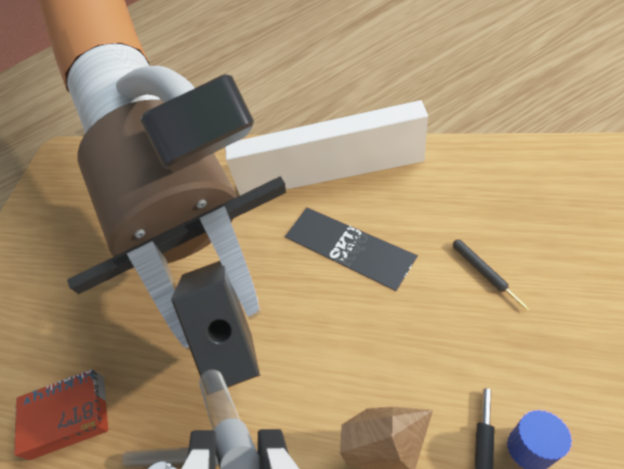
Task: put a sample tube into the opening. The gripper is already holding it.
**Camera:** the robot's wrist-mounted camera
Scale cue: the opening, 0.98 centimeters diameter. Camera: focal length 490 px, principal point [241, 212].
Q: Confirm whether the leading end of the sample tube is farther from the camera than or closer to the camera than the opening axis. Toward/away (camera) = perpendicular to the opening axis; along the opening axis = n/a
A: Farther
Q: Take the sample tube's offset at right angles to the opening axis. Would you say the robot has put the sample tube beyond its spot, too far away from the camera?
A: Yes
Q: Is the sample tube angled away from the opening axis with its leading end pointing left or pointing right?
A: Left
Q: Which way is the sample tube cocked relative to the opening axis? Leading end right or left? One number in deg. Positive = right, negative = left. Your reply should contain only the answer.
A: -9
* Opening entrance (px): [219, 331]
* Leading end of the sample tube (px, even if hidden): [210, 380]
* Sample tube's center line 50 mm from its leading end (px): [236, 455]
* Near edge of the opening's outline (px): [219, 319]
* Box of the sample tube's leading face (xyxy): [200, 369, 221, 391]
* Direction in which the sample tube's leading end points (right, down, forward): [-0.20, -0.06, 0.98]
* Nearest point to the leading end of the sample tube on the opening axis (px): [219, 349]
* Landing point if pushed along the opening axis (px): [211, 358]
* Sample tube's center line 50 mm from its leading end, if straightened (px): [206, 454]
